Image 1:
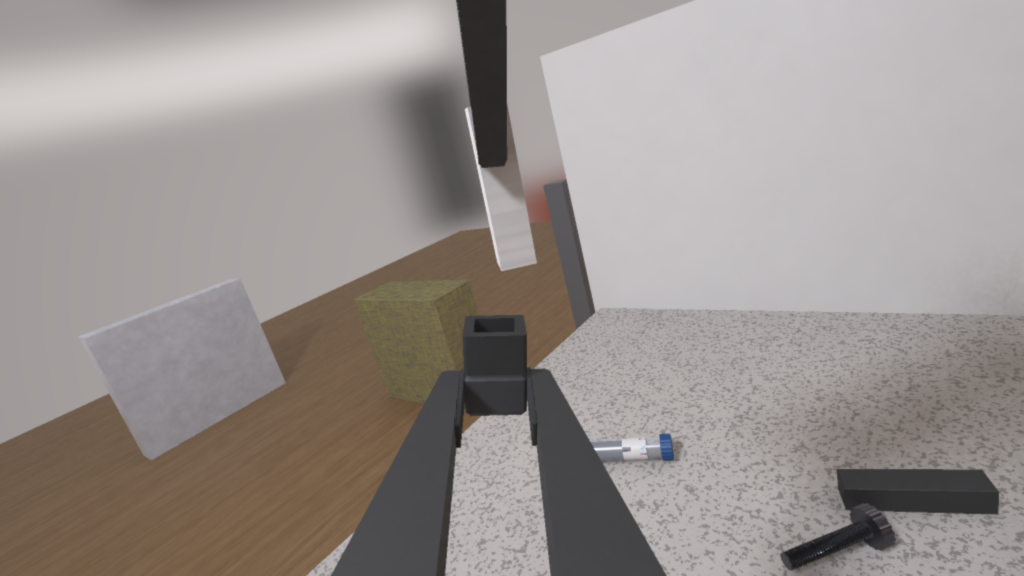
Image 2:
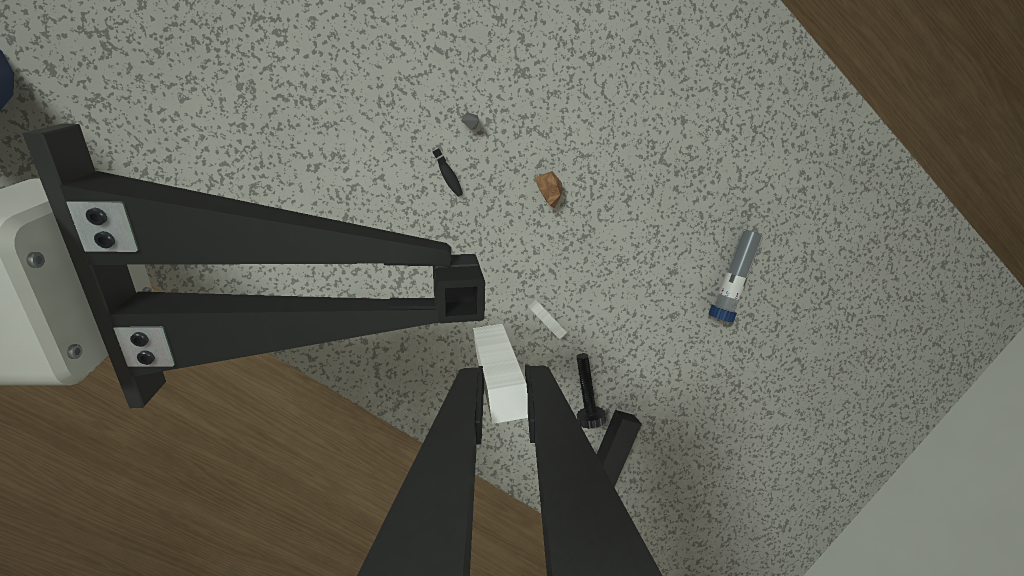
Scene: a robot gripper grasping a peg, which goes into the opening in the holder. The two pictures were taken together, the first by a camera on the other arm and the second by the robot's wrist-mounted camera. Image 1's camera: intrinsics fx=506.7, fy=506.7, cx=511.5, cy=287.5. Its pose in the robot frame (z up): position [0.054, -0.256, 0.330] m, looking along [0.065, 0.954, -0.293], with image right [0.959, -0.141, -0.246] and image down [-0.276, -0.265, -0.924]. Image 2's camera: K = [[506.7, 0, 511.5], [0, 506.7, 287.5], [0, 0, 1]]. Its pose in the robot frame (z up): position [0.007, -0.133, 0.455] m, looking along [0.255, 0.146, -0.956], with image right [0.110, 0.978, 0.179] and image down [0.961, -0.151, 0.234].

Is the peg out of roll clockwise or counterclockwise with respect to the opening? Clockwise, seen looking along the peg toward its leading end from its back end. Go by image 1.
counterclockwise
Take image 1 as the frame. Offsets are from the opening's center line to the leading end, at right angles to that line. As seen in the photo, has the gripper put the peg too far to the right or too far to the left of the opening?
It has put it too far to the right.
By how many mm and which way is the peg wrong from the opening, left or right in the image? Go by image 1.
6.3 mm right
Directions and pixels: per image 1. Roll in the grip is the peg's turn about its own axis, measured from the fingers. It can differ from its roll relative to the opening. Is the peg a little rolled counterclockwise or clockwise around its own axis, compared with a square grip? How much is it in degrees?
4.4° counterclockwise
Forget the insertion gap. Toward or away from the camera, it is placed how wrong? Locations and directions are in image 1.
Too far away from the camera
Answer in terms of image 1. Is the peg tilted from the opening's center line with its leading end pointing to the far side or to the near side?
far side
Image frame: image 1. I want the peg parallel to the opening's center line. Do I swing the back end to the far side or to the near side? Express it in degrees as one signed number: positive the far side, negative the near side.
2.9
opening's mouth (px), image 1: (494, 325)
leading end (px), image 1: (516, 262)
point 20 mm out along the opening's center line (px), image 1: (493, 253)
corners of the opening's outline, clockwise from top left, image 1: (474, 318), (514, 317), (516, 331), (473, 332)
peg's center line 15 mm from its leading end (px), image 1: (506, 210)
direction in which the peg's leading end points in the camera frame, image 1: [0.19, 0.93, 0.31]
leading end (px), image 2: (489, 339)
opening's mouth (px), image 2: (461, 301)
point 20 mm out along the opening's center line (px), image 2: (468, 331)
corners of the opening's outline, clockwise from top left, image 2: (444, 288), (477, 286), (477, 314), (445, 316)
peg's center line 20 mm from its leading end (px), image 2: (497, 365)
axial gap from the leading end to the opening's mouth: 15.7 mm
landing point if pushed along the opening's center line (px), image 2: (482, 315)
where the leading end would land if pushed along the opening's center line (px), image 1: (516, 315)
